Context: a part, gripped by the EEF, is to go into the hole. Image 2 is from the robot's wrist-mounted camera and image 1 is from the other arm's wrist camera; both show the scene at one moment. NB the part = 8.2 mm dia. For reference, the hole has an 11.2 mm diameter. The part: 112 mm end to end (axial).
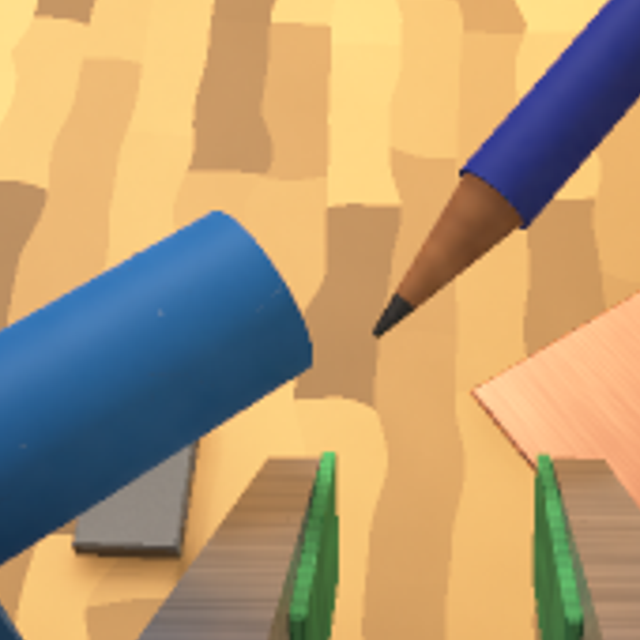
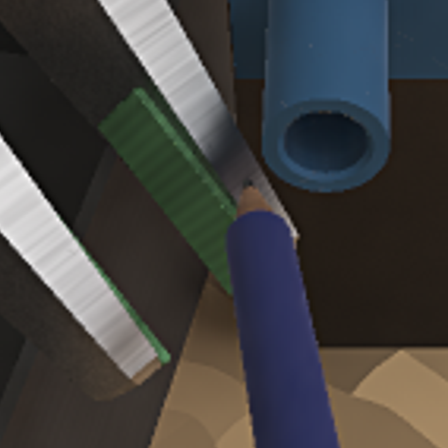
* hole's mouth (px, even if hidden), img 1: (259, 291)
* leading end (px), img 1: (374, 335)
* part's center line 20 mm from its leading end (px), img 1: (516, 172)
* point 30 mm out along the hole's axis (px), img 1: (506, 142)
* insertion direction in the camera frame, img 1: [-0.78, 0.51, -0.36]
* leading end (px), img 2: (247, 181)
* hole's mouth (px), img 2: (325, 146)
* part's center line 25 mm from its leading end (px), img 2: (265, 273)
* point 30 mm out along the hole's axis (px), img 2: (322, 323)
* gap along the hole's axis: 6 mm
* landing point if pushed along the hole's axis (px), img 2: (249, 150)
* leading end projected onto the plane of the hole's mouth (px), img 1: (323, 368)
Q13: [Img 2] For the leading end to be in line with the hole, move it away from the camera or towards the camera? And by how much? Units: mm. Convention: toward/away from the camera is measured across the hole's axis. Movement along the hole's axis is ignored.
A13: 1 mm towards
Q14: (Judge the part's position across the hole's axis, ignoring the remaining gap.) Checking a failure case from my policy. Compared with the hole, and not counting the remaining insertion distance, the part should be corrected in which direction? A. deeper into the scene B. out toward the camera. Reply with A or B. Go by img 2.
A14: B
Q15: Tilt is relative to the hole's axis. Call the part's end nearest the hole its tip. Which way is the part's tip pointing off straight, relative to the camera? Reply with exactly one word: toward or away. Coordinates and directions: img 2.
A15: away
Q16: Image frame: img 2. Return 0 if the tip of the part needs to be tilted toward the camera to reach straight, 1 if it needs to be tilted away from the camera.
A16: 0
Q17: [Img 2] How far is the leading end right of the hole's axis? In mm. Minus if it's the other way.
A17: -10
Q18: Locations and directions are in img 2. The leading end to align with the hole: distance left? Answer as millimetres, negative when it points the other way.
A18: -10
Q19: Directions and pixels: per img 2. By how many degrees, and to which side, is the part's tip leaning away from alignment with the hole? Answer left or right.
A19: 6.6 degrees, left
